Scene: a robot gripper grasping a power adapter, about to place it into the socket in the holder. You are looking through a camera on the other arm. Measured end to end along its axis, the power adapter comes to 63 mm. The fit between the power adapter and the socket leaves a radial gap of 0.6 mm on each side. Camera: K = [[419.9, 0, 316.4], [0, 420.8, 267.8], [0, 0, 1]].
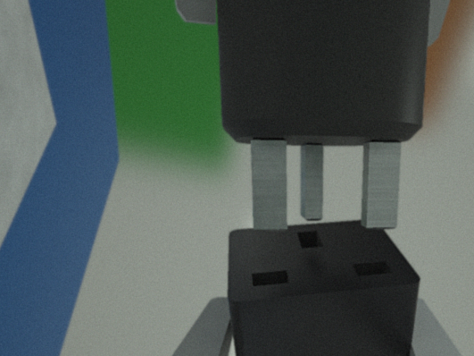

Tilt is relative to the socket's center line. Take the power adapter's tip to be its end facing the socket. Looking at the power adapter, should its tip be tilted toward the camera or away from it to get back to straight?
away
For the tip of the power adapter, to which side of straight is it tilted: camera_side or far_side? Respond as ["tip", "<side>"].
["tip", "camera_side"]
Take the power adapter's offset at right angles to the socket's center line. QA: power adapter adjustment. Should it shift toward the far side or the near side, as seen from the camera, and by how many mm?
Far side, 1 mm
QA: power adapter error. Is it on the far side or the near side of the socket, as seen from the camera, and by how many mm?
Near side, 1 mm
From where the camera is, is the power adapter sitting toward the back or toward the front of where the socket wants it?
front
